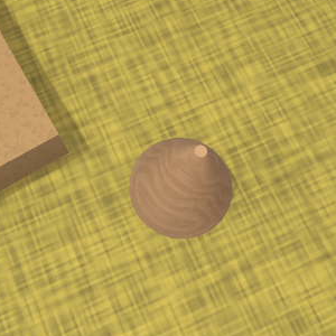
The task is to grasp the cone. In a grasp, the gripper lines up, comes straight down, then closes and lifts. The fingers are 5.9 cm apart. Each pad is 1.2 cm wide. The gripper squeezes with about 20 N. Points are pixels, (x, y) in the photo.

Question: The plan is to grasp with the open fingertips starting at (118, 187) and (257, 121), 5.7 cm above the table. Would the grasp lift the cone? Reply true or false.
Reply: true
